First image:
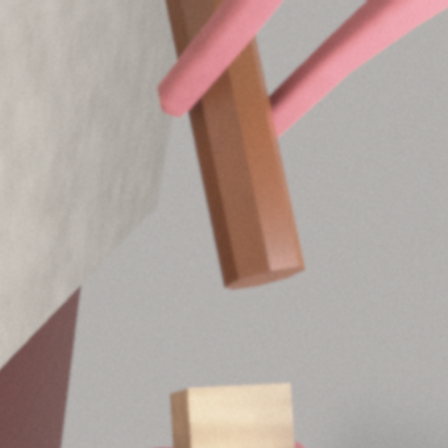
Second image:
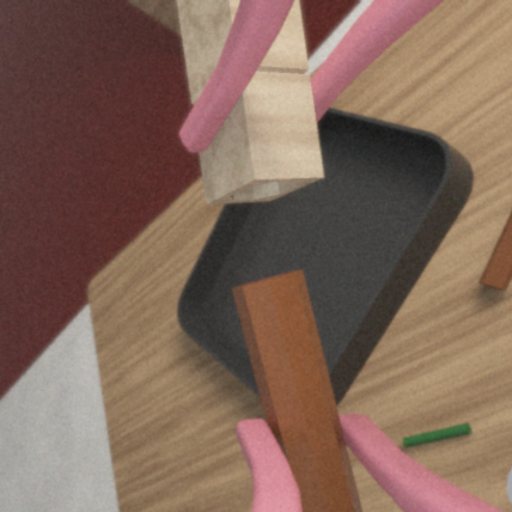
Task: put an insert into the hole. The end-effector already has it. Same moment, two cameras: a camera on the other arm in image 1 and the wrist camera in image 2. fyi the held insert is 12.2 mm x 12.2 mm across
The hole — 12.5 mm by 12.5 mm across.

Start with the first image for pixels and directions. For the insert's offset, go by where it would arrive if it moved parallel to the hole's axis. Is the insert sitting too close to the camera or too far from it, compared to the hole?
Too close

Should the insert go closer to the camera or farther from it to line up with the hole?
Farther

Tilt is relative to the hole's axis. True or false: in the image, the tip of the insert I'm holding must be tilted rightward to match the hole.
False

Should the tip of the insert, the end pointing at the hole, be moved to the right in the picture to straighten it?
No
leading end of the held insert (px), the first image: (264, 278)
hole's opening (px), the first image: (225, 388)
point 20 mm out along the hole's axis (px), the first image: (218, 274)
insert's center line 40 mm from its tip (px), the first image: (216, 50)
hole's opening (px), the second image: (263, 191)
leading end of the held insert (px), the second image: (266, 279)
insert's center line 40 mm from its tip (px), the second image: (317, 479)
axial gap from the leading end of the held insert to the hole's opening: 18 mm
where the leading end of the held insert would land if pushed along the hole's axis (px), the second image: (253, 184)
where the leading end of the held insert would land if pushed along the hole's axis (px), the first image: (271, 385)

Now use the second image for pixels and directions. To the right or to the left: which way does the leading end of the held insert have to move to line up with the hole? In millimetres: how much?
right, 2 mm

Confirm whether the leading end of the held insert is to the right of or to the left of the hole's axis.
left
